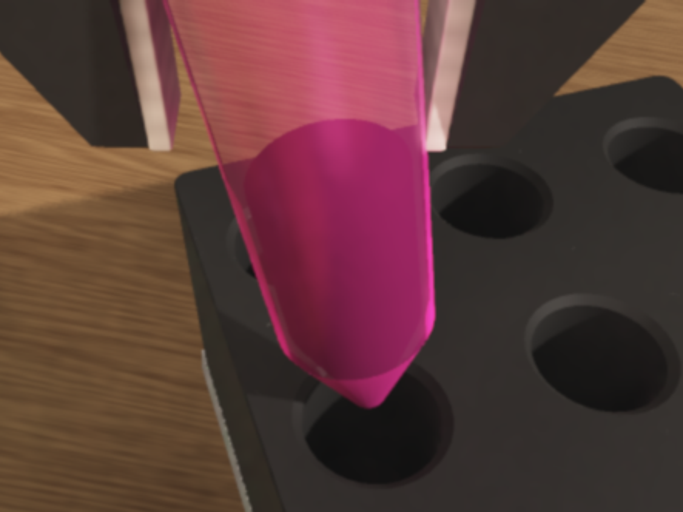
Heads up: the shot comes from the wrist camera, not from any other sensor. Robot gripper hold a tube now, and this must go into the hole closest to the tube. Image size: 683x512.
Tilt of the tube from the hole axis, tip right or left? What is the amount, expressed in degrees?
11° right
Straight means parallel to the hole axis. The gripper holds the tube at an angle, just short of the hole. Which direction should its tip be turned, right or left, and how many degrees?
Left, 11 degrees
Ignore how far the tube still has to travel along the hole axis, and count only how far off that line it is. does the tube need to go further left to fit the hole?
no
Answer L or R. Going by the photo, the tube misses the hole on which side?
L
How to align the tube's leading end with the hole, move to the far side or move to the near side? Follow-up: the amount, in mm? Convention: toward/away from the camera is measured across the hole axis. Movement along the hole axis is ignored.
1.5 mm to the near side
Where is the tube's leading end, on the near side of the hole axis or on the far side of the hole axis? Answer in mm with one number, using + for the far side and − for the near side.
1.5
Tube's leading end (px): (368, 393)
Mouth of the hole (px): (372, 415)
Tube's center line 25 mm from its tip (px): (345, 273)
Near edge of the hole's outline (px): (362, 478)
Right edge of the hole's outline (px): (444, 427)
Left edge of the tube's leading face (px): (351, 392)
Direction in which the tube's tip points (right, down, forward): [0.19, 0.57, 0.80]
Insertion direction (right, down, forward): [0.00, 0.58, 0.82]
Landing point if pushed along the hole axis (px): (366, 405)
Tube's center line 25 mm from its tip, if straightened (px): (387, 271)
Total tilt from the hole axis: 11°
